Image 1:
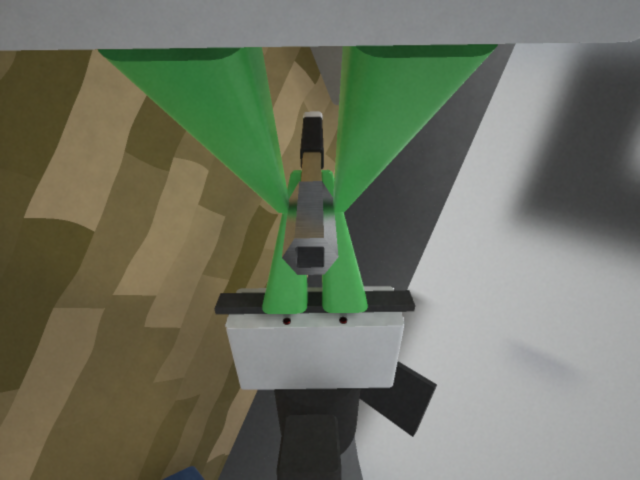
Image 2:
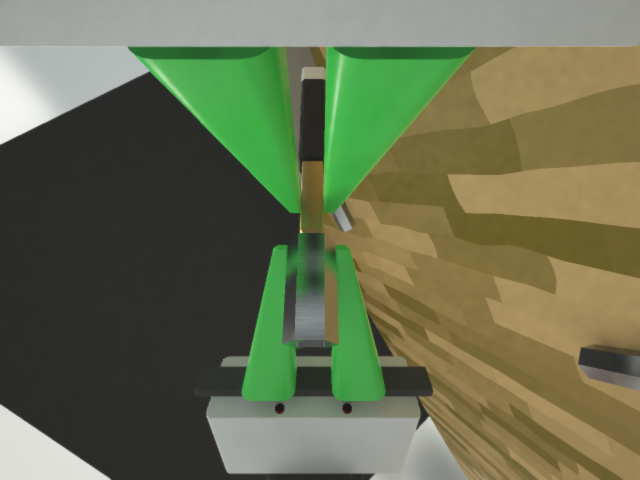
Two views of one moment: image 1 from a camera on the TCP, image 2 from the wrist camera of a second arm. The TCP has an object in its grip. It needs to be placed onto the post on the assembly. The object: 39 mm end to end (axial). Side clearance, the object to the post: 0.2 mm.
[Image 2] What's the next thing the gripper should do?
It's lined up and straight, so slide it straight on.

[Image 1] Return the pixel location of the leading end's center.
(311, 198)

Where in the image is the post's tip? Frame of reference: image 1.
(311, 195)

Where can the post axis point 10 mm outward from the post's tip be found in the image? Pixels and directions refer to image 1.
(311, 207)

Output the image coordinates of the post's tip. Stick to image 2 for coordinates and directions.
(311, 237)

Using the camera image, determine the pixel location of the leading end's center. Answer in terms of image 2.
(311, 242)

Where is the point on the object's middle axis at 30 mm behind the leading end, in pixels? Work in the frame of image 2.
(310, 317)

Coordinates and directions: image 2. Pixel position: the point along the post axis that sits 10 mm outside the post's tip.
(311, 259)

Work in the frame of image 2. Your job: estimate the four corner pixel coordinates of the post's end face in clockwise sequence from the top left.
(301, 232), (321, 232), (321, 241), (302, 241)

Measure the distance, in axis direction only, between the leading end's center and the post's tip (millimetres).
2 mm

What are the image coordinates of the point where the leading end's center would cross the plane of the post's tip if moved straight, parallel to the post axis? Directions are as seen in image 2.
(311, 237)

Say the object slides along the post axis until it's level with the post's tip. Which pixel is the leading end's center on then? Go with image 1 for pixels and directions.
(311, 195)
